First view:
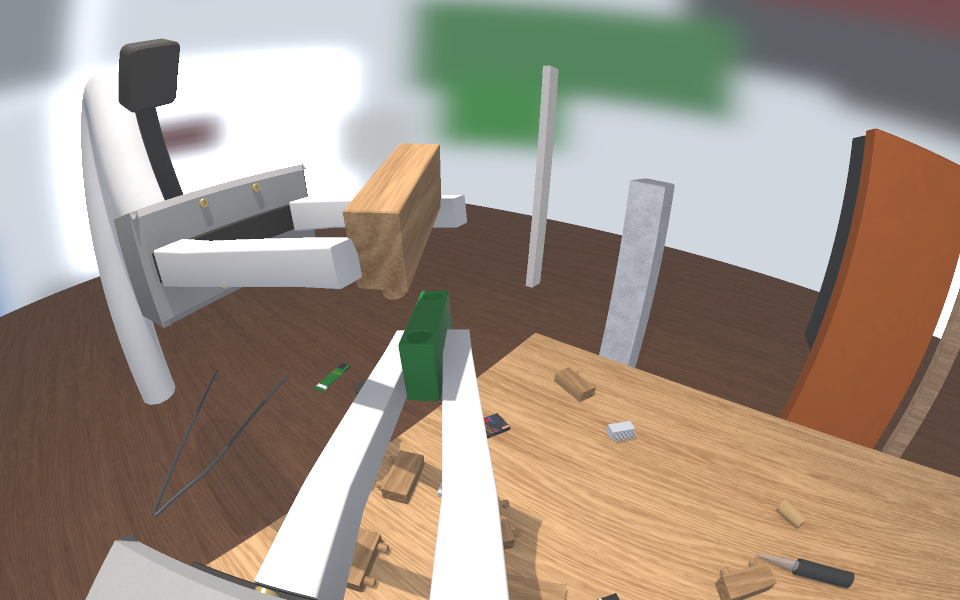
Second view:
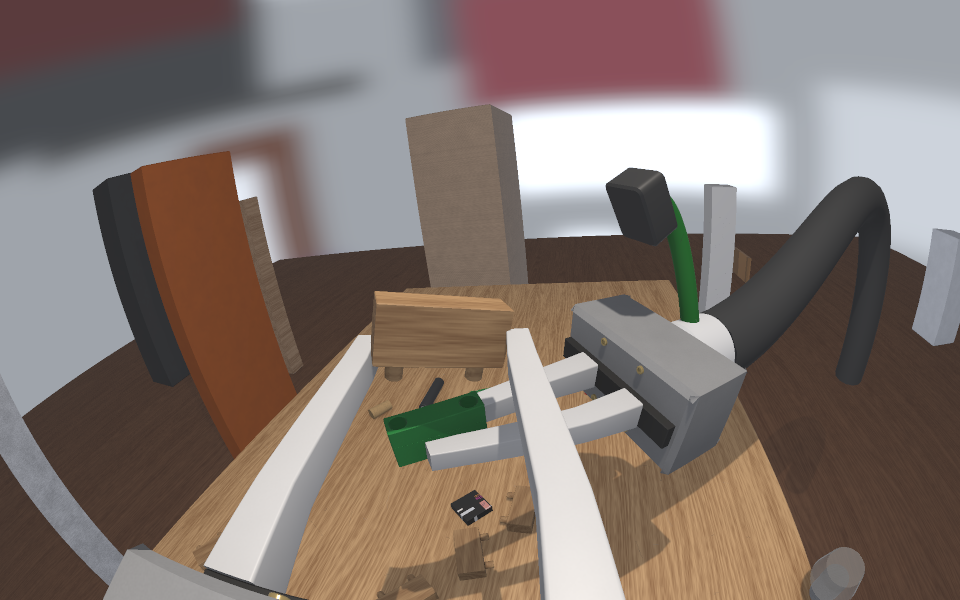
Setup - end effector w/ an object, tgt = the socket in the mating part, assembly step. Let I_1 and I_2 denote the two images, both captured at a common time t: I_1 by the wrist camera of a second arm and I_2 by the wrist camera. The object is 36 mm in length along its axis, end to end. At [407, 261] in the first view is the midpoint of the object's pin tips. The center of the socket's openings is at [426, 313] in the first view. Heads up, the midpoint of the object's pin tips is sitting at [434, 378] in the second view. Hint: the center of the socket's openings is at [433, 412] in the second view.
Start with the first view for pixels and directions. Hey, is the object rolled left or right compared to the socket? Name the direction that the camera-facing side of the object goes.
Left
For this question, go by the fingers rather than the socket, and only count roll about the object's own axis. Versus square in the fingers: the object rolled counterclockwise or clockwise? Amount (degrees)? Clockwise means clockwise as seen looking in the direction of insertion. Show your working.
Across its leading end, its midline runs from [397, 261] to [417, 262]
Square in the fingers, that would run from [399, 259] to [416, 264]
So it's rolled about 21° counterclockwise
Answer: 21 degrees counterclockwise
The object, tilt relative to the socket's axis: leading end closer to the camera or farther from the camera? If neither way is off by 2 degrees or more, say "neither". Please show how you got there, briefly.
If it were straight, the object would be seen about 73° from end-on
It's seen about 55° from end-on
Its back end leans 73 - 55 = 18° closer to the camera, so its leading end points farther from the camera
Answer: Farther
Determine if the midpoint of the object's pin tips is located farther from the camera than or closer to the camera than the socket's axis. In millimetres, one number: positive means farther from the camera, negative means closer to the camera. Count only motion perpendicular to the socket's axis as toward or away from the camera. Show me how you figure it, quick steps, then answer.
The first view: leading end at [407, 261], socket at [426, 313]
The second view: leading end at [434, 378], socket at [433, 412]
Let g be the gap along the axis, d the offset away from the first view's camera, and s the offset to the right in the first view
s ≈ -4.8 mm
In the first view it looks 19.6 mm out along the axis: 0.91 g + 0.43 d + 0.01 s = 19.6
In the second view it looks 3.6 mm across the axis (right is positive): -0.94 d - 0.35 s = 3.6
Solving: g = 22.6 mm, d = -2.0 mm
Answer: -2.0
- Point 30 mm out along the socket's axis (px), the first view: [418, 239]
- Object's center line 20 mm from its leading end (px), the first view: [402, 213]
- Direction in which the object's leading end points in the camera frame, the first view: [-0.02, 0.76, 0.66]
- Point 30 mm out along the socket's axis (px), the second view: [421, 361]
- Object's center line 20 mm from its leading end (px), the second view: [439, 336]
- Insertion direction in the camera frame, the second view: [0.09, 0.89, 0.44]
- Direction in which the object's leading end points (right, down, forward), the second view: [-0.16, 0.95, 0.27]
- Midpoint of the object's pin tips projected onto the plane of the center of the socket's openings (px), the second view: [442, 415]
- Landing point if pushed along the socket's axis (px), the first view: [414, 317]
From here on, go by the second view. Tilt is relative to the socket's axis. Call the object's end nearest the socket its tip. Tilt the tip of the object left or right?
Right
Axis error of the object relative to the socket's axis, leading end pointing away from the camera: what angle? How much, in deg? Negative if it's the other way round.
-7
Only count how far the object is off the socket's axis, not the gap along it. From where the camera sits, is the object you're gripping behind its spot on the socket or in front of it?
In front
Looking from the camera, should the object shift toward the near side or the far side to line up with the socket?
Far side
